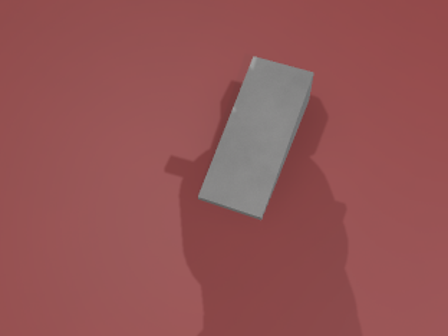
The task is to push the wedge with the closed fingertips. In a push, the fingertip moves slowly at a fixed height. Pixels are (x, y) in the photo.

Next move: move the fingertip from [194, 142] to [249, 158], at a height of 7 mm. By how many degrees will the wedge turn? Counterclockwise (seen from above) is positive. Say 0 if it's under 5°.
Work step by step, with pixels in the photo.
In the photo, it goes mostly right.
The center of mass is at [263, 122].
The push's line passes below the center of mass.
Pushing right, below the center of mass, turns it counterclockwise.
Answer: 26
